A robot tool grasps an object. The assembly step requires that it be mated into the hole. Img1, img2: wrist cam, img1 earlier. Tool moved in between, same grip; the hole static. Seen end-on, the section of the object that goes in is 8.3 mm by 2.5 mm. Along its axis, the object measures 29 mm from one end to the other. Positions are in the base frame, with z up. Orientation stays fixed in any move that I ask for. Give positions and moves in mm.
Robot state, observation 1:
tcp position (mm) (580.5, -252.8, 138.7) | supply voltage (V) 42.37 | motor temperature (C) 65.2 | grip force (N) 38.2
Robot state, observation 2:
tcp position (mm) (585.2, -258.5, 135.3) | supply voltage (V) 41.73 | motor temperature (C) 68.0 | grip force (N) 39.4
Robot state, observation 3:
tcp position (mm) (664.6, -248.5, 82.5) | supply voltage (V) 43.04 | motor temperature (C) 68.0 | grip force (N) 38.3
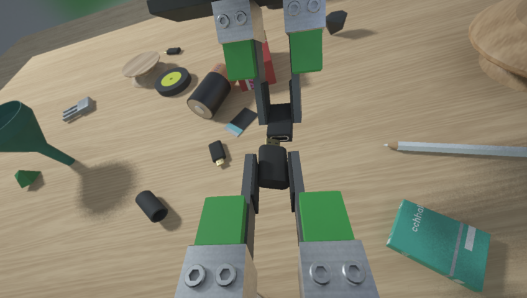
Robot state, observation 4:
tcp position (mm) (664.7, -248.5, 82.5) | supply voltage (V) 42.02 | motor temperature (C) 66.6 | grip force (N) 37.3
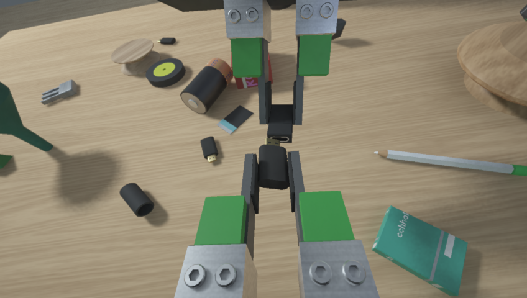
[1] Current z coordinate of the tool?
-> 82.5
